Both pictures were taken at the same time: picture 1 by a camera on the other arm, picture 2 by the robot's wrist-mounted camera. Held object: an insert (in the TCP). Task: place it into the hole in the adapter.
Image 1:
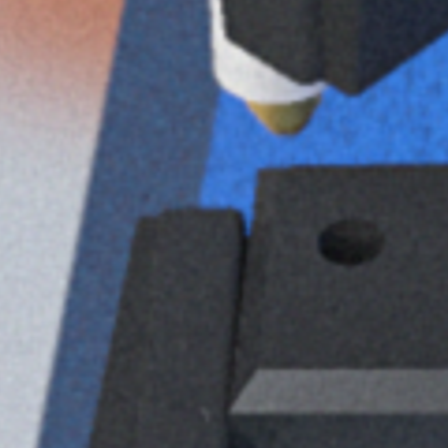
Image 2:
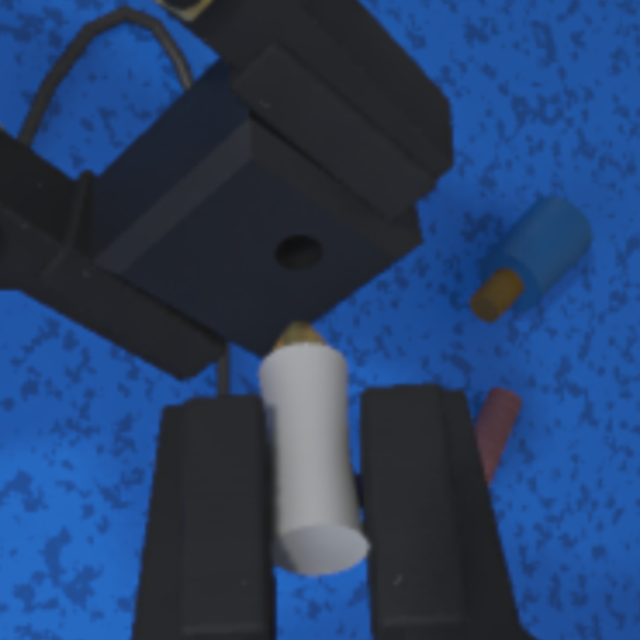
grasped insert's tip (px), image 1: (287, 123)
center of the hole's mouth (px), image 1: (350, 241)
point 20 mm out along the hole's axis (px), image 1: (335, 40)
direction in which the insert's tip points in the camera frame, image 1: [0.08, 0.65, 0.76]
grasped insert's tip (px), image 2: (299, 331)
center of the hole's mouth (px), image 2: (298, 253)
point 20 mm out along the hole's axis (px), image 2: (312, 391)
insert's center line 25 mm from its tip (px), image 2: (317, 539)
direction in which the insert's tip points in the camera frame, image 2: [-0.03, -0.84, 0.54]
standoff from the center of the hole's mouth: 17 mm
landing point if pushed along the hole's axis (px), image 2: (288, 215)
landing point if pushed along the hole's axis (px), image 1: (306, 286)

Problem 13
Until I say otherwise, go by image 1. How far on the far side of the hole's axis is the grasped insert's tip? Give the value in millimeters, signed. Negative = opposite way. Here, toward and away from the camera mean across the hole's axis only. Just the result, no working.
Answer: -4

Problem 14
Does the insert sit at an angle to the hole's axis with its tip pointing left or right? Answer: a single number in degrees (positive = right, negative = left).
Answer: 0

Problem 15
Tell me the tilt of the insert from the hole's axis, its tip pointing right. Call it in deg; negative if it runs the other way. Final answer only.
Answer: 0

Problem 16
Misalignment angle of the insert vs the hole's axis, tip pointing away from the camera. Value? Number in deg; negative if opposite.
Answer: 0

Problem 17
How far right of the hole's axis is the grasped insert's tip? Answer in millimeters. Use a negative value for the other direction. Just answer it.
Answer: -4

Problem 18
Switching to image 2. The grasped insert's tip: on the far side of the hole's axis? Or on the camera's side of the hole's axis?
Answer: camera's side

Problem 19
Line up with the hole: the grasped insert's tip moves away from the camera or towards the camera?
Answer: away

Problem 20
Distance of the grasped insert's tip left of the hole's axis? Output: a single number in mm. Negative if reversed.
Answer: +1

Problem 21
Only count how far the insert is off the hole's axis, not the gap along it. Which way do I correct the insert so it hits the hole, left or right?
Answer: right
